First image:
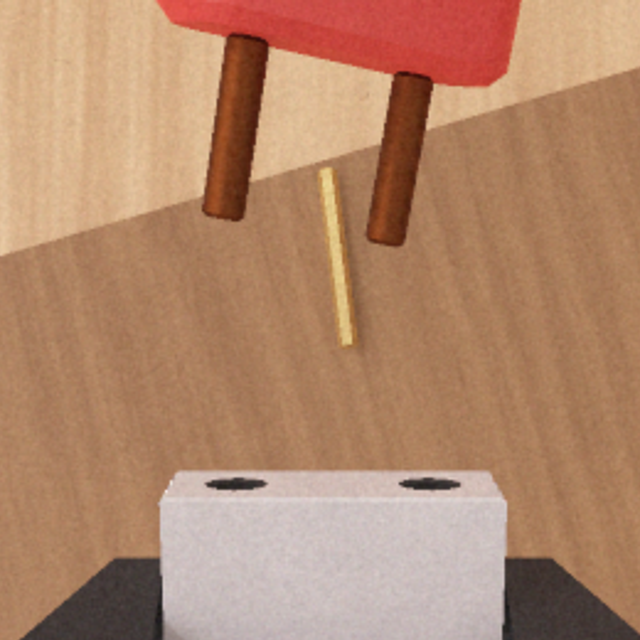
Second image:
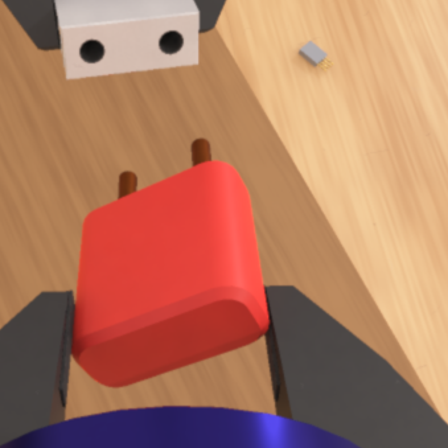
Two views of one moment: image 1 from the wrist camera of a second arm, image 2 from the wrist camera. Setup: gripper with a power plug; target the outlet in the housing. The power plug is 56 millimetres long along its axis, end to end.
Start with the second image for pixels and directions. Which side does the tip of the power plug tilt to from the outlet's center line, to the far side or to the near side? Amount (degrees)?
3° to the far side

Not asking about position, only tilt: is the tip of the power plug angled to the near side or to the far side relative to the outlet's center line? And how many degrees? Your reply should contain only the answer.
3° to the far side

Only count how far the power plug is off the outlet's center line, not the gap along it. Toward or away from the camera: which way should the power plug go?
Toward the camera

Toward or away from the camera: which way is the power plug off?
Away from the camera

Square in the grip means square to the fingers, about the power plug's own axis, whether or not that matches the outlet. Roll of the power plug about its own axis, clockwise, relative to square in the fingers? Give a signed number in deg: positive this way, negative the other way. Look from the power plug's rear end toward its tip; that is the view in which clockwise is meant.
-26

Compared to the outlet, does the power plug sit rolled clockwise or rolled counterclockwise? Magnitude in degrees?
26° counterclockwise

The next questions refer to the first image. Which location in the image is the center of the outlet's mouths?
(333, 484)

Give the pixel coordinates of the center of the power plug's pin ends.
(305, 232)

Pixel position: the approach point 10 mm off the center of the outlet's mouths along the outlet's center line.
(333, 381)

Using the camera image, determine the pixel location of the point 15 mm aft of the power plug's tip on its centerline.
(329, 82)

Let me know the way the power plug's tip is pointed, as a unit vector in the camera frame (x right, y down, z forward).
[-0.17, 0.94, 0.29]

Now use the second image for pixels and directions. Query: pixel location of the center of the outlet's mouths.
(131, 47)

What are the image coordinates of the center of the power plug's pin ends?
(163, 161)

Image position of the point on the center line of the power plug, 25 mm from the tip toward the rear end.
(165, 231)

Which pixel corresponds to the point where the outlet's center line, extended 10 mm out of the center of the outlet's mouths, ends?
(138, 68)

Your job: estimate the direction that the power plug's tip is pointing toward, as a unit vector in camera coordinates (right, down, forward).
[-0.01, -0.72, 0.69]

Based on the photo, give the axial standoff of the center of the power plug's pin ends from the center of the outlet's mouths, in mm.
23.5

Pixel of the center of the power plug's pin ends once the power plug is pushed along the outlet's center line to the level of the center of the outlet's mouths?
(146, 107)

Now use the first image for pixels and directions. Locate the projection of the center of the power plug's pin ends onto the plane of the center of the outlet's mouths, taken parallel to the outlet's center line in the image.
(306, 453)
